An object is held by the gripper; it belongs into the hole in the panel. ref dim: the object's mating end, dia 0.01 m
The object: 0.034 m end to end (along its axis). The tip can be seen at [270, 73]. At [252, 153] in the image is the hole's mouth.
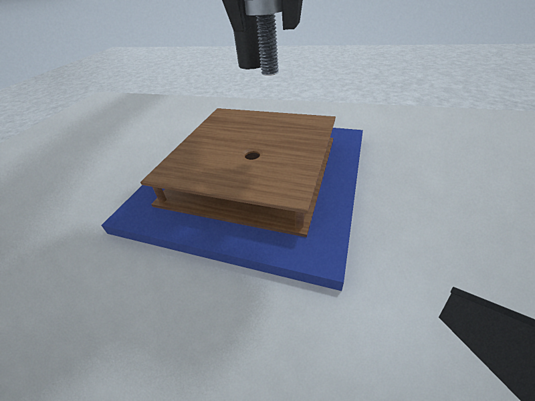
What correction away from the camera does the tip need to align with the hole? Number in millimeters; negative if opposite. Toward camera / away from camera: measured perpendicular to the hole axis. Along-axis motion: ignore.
-0.4
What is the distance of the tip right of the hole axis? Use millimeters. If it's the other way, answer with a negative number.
15.5
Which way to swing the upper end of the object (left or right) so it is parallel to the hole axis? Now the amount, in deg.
right, 1°
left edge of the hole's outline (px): [244, 154]
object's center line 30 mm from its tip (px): [265, 6]
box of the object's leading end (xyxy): [261, 70, 278, 75]
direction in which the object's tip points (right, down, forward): [0.09, 0.76, 0.64]
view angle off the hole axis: 58°
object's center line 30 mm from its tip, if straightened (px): [266, 6]
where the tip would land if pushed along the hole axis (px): [274, 151]
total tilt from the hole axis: 2°
